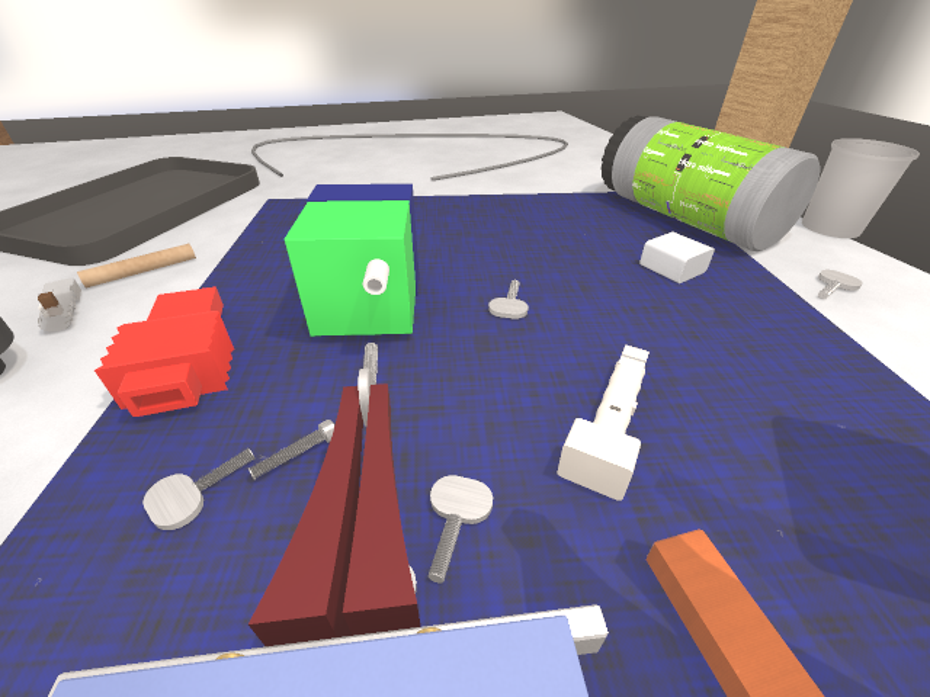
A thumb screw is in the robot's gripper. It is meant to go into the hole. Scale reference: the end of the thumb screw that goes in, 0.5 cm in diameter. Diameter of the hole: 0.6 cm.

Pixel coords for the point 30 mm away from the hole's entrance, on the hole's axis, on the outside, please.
[364, 329]
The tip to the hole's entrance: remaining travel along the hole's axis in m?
0.0257 m
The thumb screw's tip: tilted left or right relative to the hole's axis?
left
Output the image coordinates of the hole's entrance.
[374, 285]
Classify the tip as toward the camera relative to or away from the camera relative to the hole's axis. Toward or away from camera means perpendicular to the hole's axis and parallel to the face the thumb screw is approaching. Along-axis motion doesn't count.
away
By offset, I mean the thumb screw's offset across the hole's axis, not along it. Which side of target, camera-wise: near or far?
Far.
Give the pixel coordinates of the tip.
[371, 347]
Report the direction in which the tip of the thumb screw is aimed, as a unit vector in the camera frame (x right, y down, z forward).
[-0.12, -0.62, 0.77]
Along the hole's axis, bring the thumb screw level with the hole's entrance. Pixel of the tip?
[378, 309]
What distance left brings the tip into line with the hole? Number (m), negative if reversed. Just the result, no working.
0.0037
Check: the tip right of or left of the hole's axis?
right
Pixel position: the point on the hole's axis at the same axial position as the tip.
[366, 322]
